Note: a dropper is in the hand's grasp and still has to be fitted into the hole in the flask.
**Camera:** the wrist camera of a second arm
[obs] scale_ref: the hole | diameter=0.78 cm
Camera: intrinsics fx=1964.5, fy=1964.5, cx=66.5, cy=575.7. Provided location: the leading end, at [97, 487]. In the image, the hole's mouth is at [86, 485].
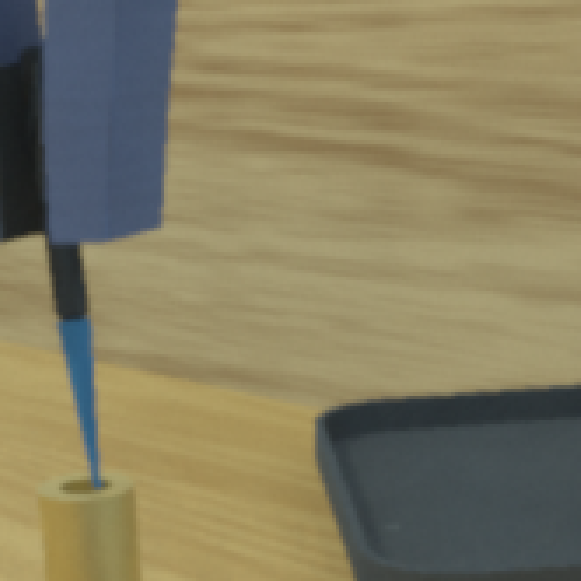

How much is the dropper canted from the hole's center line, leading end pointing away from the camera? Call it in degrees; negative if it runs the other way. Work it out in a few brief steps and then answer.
If it were straight, the dropper would be seen about 73° from end-on
It's seen about 81° from end-on
Its rear end leans 81 - 73 = 8° further from the camera, so its leading end points nearer to the camera
=> -8

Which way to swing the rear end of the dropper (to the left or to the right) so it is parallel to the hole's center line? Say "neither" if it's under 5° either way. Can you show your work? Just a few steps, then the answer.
Leading end at [97, 487]
50 mm back along its center line: [48, 140]
If it were straight, that would be at [69, 140]
The difference has a component of 20.9 px to the left
At about 7.18 px/mm, that's 20.9 / 7.18 = 2.9 mm
Its rear end leans asin(2.9 / 50) = 3° that way, so its leading end points to the right
=> neither

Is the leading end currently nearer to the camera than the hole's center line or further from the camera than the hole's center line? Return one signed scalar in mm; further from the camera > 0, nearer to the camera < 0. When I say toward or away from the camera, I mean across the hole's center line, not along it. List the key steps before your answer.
Leading end at [97, 487], hole at [86, 485]
Gap along the axis ≈ 0.2 mm
Pushed straight in, it lands at [97, 488]
Its miss has a component of 4.2 px nearer to the camera
Scale that way ≈ 1.95 px/mm
Offset = 4.2 / 1.95 = 2.2 mm
=> -2.2
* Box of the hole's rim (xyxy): [59, 477, 112, 493]
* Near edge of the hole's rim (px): [86, 493]
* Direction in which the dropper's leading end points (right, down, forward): [0.14, 0.97, 0.20]
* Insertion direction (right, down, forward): [0.08, 0.94, 0.33]
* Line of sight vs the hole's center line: 74°
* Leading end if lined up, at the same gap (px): [85, 484]
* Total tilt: 8°
